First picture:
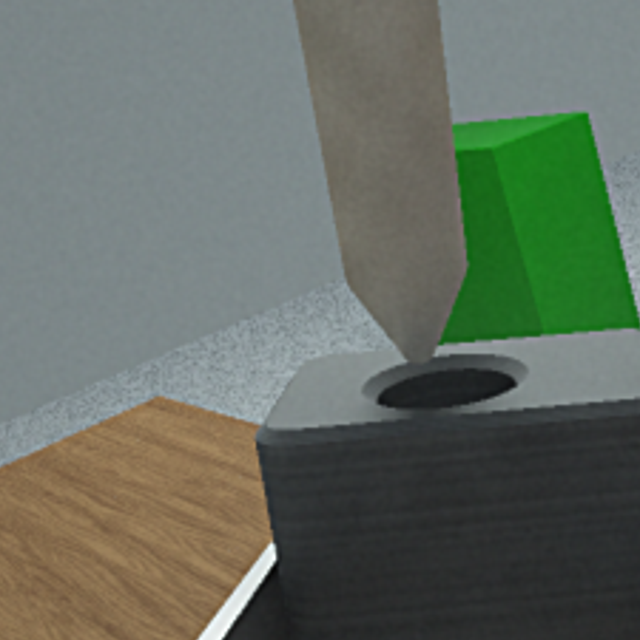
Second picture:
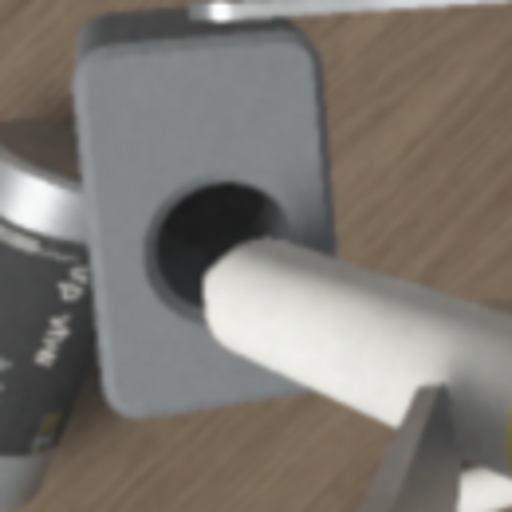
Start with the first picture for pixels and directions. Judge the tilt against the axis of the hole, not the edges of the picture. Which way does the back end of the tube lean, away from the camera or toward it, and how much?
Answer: Toward the camera, 20 degrees.
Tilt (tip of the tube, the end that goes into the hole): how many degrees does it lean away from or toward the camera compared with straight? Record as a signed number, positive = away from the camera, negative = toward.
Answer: 20°
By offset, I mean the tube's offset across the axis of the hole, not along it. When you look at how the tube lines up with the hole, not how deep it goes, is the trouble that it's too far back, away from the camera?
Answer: Yes
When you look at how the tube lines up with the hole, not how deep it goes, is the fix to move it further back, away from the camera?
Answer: No
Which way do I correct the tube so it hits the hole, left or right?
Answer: right
